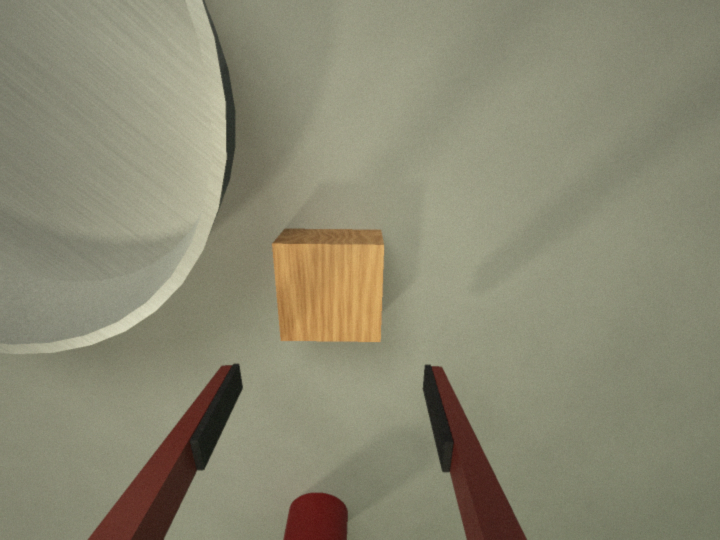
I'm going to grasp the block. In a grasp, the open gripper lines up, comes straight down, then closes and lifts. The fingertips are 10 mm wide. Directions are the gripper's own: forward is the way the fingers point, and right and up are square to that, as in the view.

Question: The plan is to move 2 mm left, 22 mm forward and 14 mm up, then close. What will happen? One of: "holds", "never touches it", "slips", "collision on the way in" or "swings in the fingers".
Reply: holds
